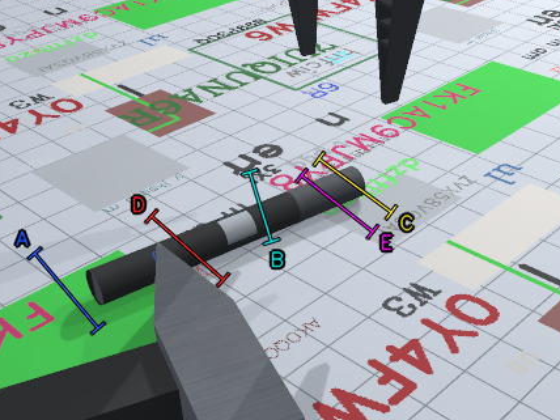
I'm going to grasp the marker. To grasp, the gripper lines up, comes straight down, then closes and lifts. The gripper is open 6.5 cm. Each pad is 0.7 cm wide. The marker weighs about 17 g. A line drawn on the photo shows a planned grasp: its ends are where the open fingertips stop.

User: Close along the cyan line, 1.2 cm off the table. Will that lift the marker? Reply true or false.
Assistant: false
